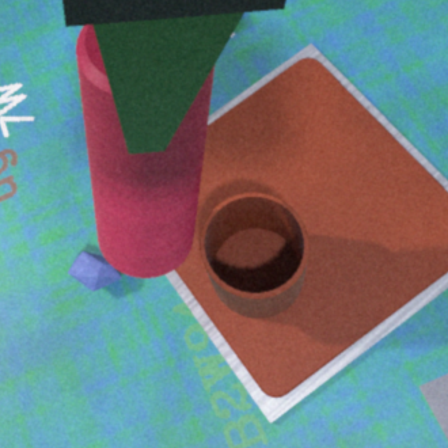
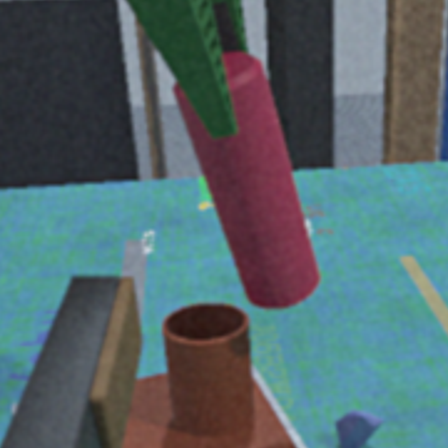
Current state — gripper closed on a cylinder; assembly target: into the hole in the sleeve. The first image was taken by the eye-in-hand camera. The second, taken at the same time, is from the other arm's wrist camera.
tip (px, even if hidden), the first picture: (145, 236)
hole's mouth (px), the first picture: (253, 243)
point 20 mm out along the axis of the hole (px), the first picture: (251, 227)
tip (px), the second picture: (283, 288)
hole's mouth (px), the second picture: (205, 321)
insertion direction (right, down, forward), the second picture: [0.02, 0.88, 0.48]
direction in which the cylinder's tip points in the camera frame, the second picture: [0.23, 0.75, 0.61]
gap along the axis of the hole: 17.1 mm
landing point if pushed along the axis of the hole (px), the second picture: (285, 328)
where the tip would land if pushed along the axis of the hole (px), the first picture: (154, 249)
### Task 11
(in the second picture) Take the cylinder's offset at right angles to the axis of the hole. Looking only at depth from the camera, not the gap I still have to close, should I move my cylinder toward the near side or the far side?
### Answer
Toward the far side.
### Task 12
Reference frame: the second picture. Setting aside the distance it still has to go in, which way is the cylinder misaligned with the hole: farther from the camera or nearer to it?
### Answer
Nearer
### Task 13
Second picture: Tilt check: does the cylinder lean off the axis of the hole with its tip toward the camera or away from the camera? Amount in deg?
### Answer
9 degrees away
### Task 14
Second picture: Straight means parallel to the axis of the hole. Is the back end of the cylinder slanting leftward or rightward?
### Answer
It slants leftward.
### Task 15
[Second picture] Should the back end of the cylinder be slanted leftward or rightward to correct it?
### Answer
It should be slanted rightward.
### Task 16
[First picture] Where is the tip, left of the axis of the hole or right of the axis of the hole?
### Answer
left
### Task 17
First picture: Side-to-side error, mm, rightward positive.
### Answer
-32.5 mm
